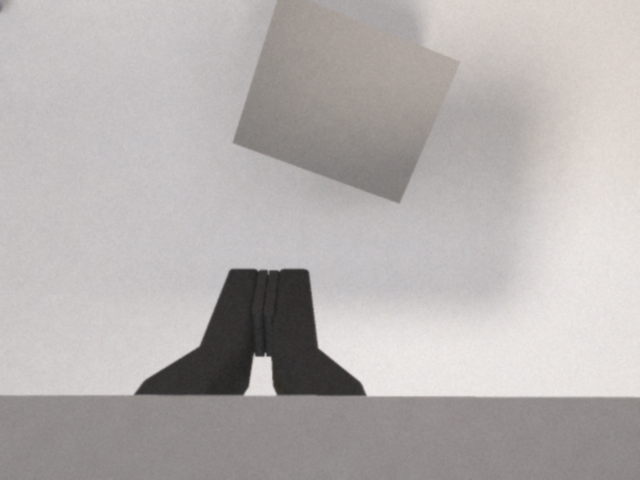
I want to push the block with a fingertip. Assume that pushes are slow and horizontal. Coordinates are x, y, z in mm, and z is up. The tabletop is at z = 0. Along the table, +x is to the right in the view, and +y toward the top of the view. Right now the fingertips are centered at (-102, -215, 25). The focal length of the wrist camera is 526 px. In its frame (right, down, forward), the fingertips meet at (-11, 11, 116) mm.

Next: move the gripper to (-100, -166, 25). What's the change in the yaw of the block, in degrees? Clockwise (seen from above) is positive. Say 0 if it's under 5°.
46

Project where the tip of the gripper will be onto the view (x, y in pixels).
(275, 53)

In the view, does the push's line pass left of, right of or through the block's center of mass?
Left of it

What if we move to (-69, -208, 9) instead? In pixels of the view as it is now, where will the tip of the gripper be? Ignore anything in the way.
(410, 238)
